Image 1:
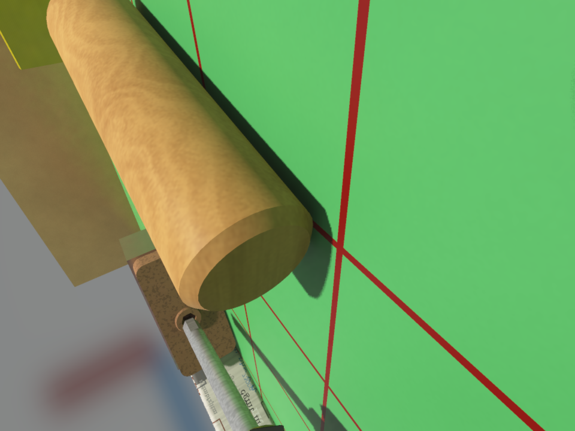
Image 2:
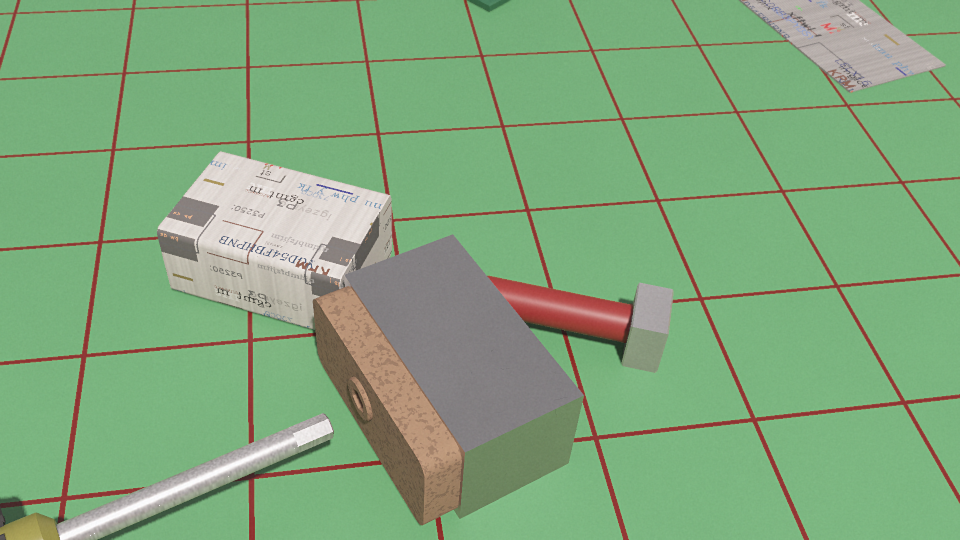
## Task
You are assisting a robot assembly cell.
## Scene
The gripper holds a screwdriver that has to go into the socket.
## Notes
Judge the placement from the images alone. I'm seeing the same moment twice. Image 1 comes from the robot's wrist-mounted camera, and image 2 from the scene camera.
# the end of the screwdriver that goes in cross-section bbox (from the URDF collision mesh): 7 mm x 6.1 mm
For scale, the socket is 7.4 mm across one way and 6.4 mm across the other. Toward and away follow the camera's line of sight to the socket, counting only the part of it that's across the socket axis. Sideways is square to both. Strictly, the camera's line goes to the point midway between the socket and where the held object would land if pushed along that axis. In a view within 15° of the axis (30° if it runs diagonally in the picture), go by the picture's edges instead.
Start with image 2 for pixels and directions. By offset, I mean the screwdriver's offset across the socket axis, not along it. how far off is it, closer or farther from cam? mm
closer, 3.0 mm

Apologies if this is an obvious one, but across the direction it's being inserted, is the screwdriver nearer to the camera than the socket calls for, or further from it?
nearer

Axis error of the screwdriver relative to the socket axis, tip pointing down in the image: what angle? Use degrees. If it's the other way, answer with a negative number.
+1

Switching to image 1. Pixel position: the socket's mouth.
(189, 320)

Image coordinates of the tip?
(190, 324)

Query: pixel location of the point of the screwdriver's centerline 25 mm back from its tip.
(207, 356)

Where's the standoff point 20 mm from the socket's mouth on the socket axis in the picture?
(201, 342)

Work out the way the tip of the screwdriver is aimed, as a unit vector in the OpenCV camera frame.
[-0.50, -0.23, 0.84]

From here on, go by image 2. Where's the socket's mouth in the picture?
(357, 400)

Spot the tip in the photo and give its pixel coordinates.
(329, 425)

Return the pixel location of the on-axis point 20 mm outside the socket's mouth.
(287, 430)

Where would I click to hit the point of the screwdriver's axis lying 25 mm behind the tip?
(237, 464)

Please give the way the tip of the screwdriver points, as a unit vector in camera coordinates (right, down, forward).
[0.86, -0.33, 0.40]

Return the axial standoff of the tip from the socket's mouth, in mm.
10.1

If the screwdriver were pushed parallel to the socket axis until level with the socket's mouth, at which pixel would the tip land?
(364, 409)

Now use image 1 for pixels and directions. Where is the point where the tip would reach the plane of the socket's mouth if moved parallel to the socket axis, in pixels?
(184, 314)
